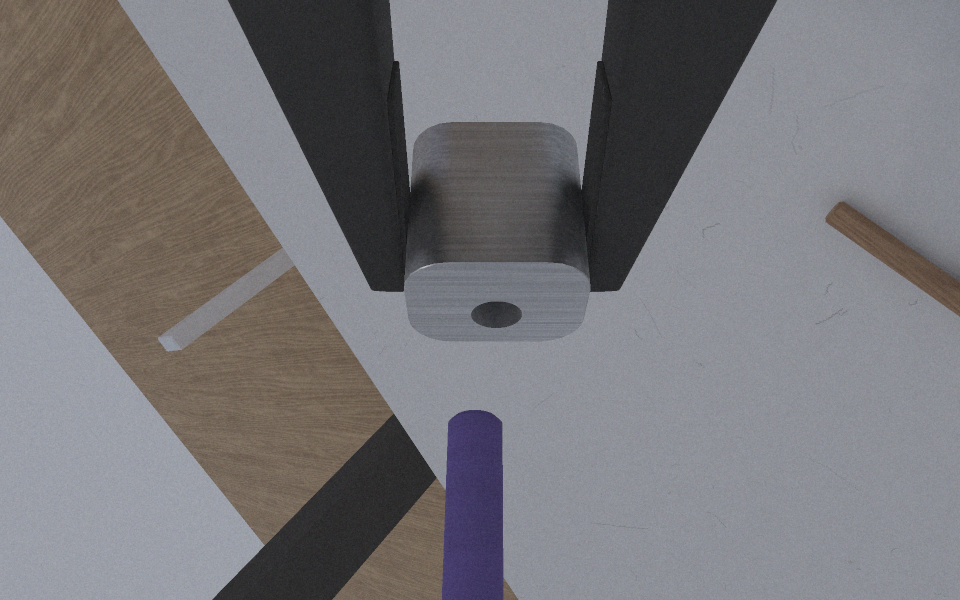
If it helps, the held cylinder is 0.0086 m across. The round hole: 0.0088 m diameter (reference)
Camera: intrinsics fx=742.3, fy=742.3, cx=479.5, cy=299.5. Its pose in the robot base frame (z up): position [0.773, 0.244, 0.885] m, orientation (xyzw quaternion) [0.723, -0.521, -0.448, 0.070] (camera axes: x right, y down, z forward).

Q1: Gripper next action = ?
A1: Shift the held cylinder 4 mm to the right and 1 mm nearer to the camera. Then slide it straight in.
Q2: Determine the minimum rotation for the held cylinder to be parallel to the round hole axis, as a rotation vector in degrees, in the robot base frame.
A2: [1, 0, 0]
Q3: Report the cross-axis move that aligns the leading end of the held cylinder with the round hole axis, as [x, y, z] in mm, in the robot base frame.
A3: [0.7, -3.0, -2.0]
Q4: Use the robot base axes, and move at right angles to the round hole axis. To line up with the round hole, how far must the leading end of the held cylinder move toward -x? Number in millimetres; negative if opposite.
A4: -1
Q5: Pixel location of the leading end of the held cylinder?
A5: [475, 418]
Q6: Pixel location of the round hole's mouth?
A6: [496, 315]
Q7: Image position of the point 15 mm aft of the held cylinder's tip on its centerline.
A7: [473, 513]
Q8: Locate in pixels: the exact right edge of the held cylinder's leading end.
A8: [496, 418]
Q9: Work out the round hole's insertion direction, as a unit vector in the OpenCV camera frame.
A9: [0.00, -0.84, 0.54]
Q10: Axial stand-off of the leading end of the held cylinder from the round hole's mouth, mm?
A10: 19 mm
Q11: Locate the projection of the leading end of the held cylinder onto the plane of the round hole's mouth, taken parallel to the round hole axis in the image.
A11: [475, 316]
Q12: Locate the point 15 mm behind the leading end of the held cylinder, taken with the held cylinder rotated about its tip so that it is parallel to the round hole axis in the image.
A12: [475, 512]
